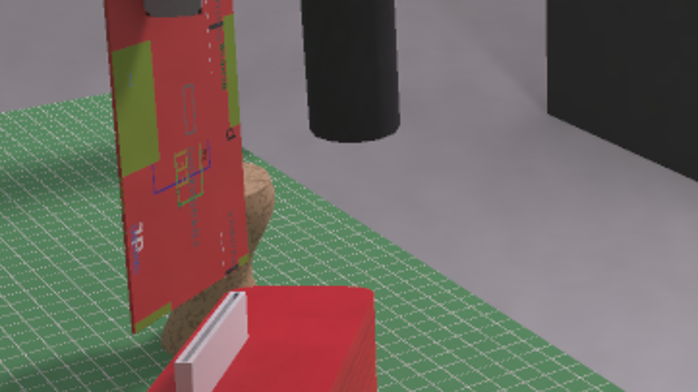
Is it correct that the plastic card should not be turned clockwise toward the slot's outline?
Yes
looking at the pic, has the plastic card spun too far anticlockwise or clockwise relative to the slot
clockwise
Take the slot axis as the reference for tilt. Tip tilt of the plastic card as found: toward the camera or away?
As found, the tip is tilted 2.9° away from the camera.
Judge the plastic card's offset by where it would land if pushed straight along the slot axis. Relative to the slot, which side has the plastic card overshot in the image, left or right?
Left
